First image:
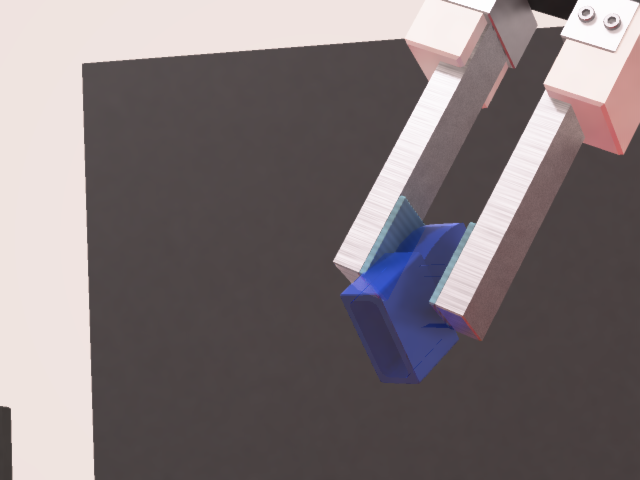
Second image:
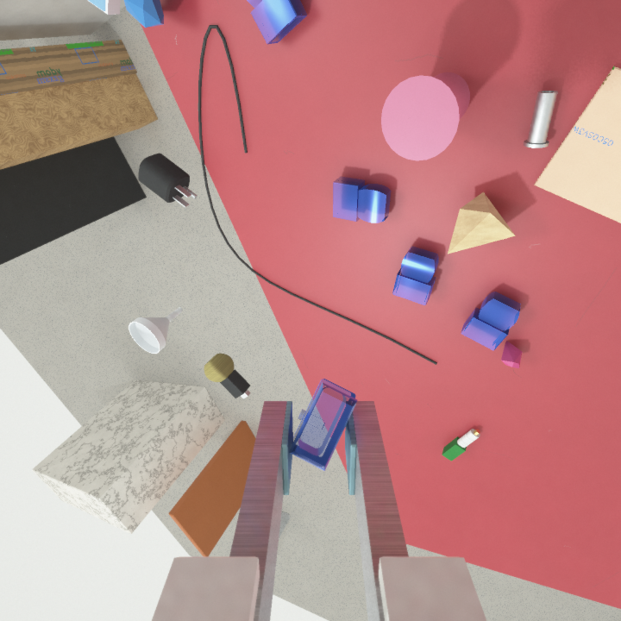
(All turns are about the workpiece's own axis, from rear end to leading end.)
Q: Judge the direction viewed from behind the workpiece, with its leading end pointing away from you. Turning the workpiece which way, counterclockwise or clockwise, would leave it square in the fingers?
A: counterclockwise
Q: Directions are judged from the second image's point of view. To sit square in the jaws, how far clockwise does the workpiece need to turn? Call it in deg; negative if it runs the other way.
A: -26
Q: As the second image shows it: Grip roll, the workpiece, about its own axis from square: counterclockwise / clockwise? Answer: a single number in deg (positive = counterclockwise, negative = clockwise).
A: -26
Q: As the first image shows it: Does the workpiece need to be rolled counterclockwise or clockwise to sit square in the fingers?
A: clockwise
